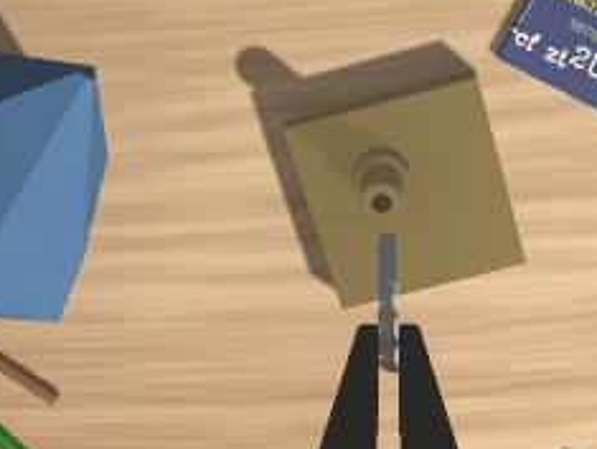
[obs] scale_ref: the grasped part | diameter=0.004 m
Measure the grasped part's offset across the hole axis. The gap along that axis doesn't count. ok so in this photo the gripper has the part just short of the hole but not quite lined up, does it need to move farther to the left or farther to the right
farther to the left
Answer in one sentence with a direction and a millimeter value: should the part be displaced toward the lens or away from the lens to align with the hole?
It should be displaced 3 mm away from the lens.
